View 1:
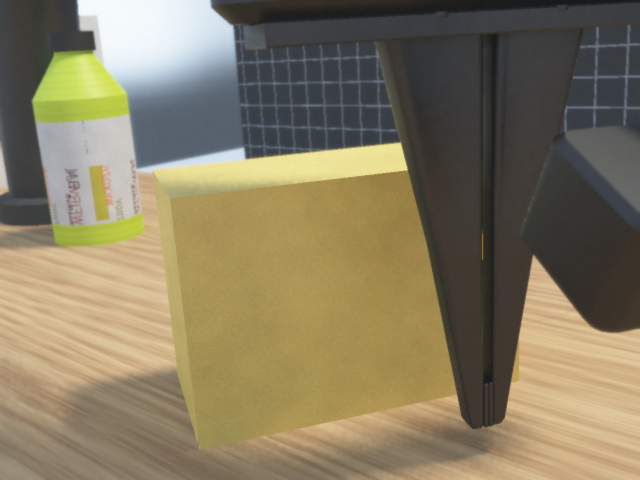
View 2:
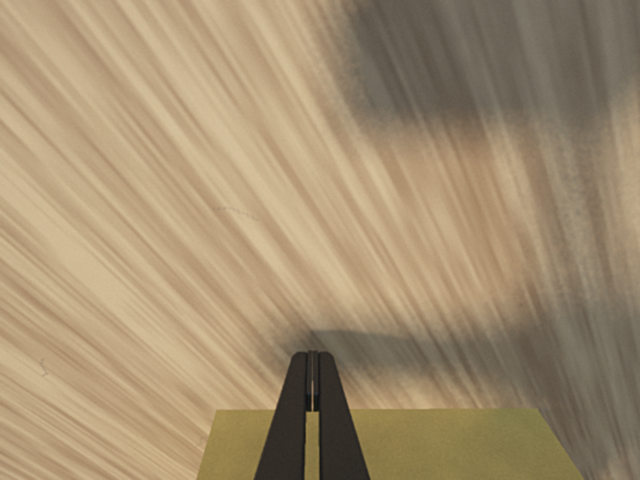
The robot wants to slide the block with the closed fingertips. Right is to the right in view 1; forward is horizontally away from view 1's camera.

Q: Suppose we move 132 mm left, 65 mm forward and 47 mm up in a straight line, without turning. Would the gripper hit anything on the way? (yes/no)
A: yes
